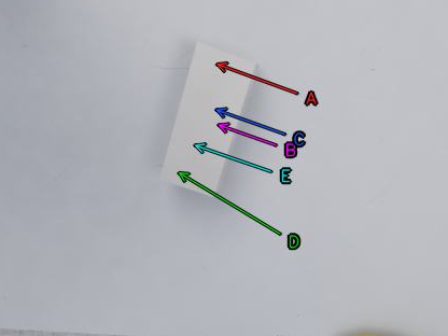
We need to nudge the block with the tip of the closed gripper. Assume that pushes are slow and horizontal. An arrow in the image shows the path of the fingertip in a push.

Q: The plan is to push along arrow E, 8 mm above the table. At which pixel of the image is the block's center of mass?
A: [209, 121]

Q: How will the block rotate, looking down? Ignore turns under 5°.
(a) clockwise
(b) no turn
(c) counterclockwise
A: a
